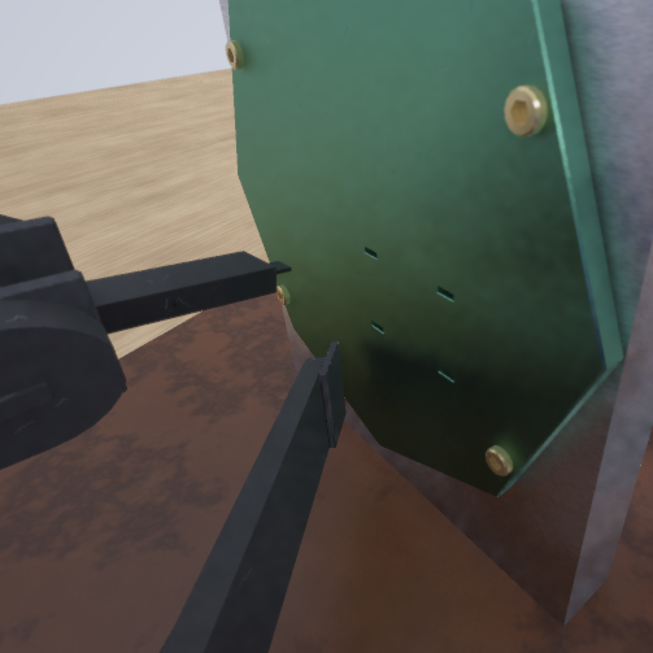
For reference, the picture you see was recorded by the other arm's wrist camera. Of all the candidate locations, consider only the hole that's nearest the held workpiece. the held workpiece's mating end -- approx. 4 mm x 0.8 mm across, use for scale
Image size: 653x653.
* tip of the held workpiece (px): (285, 265)
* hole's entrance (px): (370, 252)
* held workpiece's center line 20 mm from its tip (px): (178, 289)
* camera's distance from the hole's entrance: 11.7 cm
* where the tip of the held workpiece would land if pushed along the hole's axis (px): (374, 236)
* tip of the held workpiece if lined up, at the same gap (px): (283, 282)

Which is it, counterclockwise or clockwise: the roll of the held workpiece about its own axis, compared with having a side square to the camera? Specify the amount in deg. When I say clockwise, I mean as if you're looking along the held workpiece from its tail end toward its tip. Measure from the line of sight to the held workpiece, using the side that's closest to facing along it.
Can't tell exactly from this view: somewhere between 30.0° clockwise and 2.0° clockwise. I'd look again from closer, or from another side.

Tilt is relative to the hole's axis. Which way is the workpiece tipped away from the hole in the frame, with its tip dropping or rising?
dropping

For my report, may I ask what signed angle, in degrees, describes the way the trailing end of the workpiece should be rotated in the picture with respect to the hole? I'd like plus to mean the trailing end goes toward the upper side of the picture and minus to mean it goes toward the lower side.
-4.5°

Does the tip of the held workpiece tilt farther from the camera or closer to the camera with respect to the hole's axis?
farther

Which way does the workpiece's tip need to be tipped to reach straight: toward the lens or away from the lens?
Toward the lens, by 12.3°.

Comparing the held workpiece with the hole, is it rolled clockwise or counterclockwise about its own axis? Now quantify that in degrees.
Can't tell exactly from this view: somewhere between 23.0° clockwise and 5.0° counterclockwise. A closer look or another angle would help.

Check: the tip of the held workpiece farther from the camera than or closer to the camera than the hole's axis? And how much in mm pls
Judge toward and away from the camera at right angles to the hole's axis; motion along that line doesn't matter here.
4.1 mm closer

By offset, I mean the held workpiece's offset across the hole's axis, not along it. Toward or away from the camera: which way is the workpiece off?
Toward the camera

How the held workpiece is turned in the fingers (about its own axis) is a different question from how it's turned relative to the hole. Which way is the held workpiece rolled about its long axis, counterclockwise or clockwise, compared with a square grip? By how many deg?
Hard to tell from this view: probably between 3.0° counterclockwise and 31.0° counterclockwise. A closer look or another angle would help.
